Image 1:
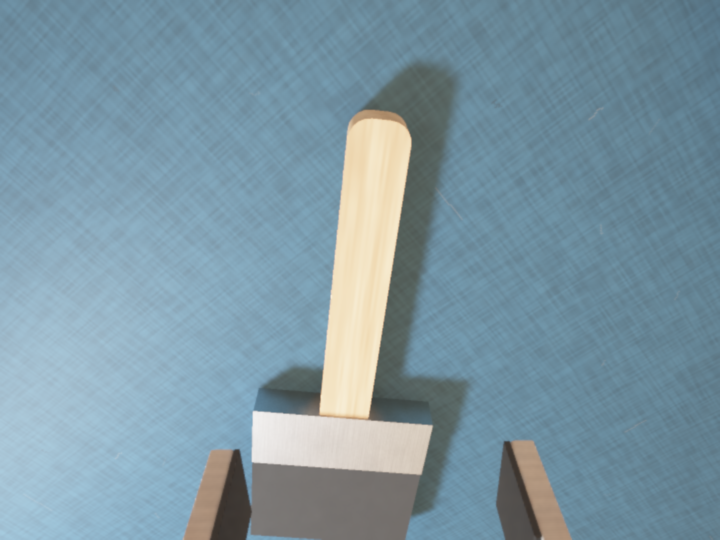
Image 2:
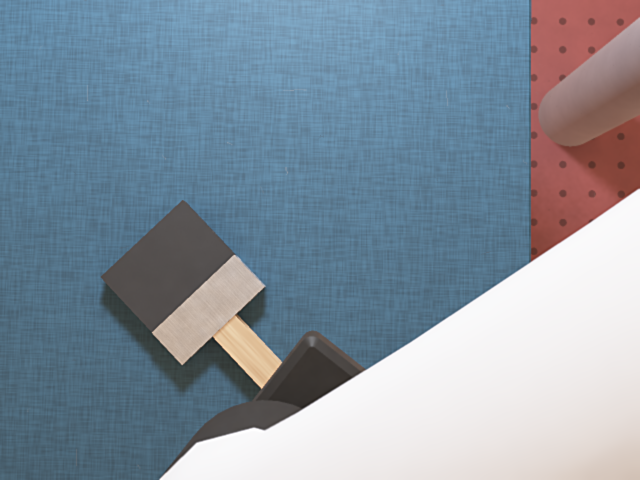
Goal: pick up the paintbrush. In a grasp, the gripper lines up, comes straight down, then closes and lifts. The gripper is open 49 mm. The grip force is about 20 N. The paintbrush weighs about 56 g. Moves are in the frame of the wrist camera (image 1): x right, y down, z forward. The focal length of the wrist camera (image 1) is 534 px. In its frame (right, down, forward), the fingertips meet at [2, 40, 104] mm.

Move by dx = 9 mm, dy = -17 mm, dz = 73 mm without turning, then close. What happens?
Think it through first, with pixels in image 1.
Open fingertips: [319, 341] and [467, 336]
Their height above the table: 16 mm
Way in: clear.
Between the pads: nothing. They close 4 mm short of it.
Answer: The fingers miss it, and close on air.
